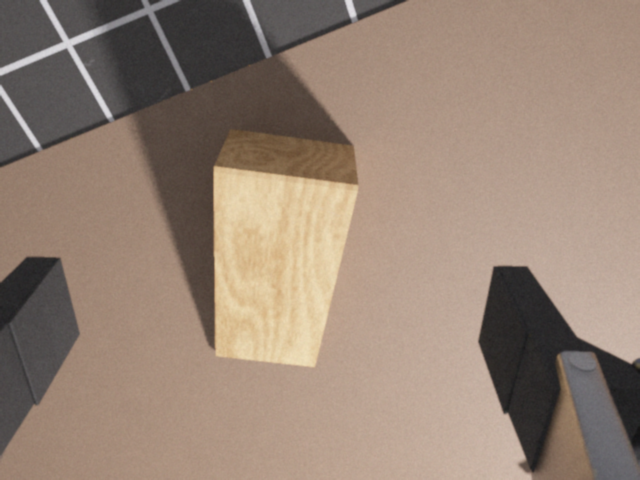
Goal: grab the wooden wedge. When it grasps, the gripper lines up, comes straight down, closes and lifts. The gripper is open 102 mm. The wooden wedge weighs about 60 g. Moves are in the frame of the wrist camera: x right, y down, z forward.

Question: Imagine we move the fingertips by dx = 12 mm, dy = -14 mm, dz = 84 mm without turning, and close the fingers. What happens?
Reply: It's held firmly, and lifts cleanly.

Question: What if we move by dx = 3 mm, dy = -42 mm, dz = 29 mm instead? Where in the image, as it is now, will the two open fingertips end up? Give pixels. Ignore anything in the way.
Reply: (125, 146) and (466, 153)

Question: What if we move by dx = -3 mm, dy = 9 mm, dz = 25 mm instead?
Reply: (99, 320) and (449, 327)
